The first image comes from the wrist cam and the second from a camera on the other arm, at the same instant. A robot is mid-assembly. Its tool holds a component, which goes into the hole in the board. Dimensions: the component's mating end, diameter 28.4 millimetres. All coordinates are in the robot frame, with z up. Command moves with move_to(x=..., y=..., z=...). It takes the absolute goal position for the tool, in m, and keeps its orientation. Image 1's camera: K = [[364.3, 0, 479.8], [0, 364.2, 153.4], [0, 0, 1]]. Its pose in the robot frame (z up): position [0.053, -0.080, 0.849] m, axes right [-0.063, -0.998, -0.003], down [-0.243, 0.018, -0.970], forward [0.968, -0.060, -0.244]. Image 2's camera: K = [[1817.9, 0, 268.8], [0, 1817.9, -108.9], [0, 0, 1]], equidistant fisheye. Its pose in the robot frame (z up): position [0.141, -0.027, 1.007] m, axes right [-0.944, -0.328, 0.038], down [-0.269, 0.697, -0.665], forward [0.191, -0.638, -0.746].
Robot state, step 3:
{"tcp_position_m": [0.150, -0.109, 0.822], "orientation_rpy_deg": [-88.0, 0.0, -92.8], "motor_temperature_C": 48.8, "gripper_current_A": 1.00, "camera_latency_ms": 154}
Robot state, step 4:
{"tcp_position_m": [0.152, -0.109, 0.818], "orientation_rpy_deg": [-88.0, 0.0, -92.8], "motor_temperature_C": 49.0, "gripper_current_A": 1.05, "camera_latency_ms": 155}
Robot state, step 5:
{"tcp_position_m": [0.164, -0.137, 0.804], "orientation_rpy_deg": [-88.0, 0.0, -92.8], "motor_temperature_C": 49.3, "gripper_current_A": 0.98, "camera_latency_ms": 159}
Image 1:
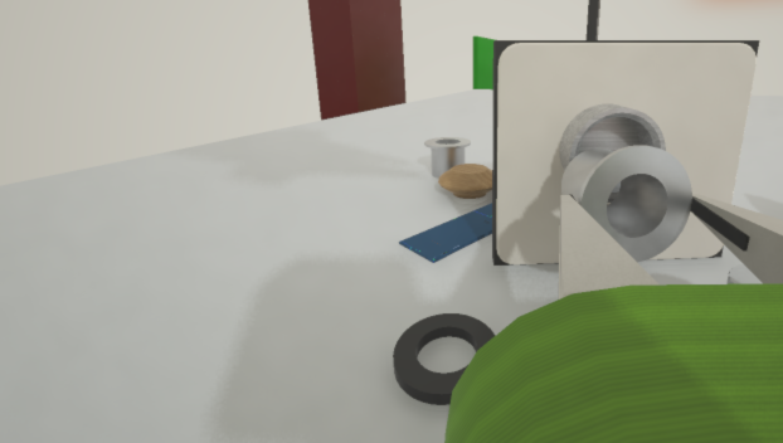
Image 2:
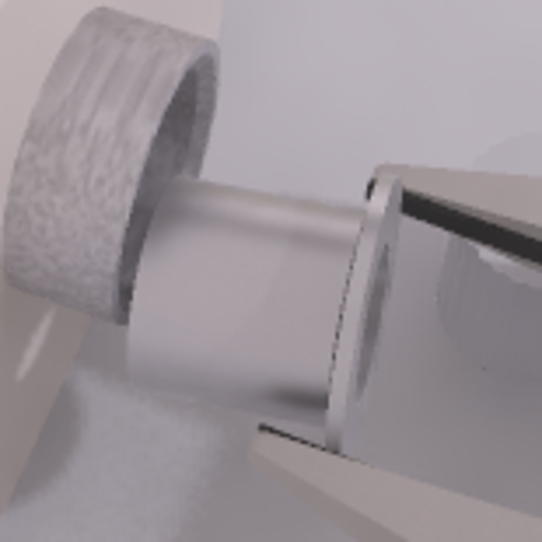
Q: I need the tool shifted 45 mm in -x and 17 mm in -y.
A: move_to(x=0.119, y=-0.154, z=0.804)
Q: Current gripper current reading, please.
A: 0.98 A
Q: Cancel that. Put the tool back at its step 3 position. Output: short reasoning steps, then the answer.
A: Now at [0.164, -0.137, 0.804]
Move by [-0.014, 0.028, 0.018]
x: 0.164 - 0.014 = 0.150
y: -0.137 + 0.028 = -0.109
z: 0.804 + 0.018 = 0.822
Answer: move_to(x=0.150, y=-0.109, z=0.822)
